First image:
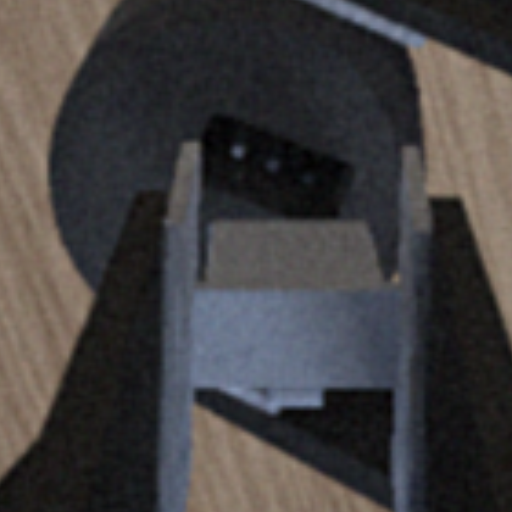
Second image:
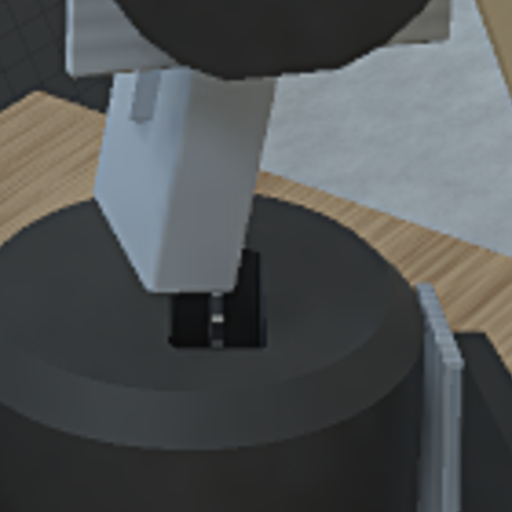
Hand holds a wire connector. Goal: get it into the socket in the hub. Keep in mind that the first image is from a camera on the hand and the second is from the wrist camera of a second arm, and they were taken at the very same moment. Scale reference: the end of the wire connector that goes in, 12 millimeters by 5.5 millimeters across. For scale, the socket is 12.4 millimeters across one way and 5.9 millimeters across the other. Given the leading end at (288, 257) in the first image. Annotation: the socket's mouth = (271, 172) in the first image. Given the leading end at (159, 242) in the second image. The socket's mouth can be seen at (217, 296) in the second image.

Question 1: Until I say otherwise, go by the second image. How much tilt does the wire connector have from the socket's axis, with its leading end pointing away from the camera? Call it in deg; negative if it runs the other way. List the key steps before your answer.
If it were straight, the wire connector would be seen about 63° from end-on
It's seen about 62° from end-on
Its tail end leans 63 - 62 = 1° toward the camera, so its leading end points away from the camera
So: 1
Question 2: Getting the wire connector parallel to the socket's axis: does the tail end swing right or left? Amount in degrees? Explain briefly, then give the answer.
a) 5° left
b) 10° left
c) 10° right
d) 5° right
Leading end at (159, 242)
10 mm back along its center line: (190, 89)
If it were straight, that would be at (161, 85)
The difference has a component of 28.7 px right
At about 16.82 px/mm, that's 28.7 / 16.82 = 1.7 mm
Its tail end leans asin(1.7 / 10) = 10° that way, so its leading end points left
So: b
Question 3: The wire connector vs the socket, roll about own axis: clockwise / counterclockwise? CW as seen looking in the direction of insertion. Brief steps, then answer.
Across its leading end, its midline runs from (116, 242) to (201, 241)
Matched to the socket, that would run from (115, 234) to (204, 249)
So it's rolled about 20° counterclockwise
So: counterclockwise
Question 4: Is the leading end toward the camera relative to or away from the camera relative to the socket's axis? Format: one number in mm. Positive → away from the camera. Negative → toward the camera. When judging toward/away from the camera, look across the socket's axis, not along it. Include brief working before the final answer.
The second image: leading end at (159, 242), socket at (217, 296)
The first image: leading end at (288, 257), socket at (271, 172)
Let g be the gap along the axis, d the offset away from the second image's camera, and s the offset to the right in the second image
s ≈ -3.6 mm
In the second image it looks 3.1 mm out along the axis: 0.88 g + 0.48 d + 0.01 s = 3.1
In the first image it looks 2.3 mm across the axis (right is positive): -0.97 d + 0.22 s = 2.3
Solving: g = 5.3 mm, d = -3.2 mm
So: -3.2
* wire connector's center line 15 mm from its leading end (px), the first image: (294, 319)
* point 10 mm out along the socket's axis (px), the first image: (263, 225)
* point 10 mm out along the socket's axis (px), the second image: (220, 147)
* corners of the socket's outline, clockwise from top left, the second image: (172, 248), (260, 249), (268, 350), (168, 349)
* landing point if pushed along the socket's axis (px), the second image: (158, 321)
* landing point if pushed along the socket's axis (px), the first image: (292, 228)
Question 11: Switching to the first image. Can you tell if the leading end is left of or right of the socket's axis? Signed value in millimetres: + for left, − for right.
-2.2
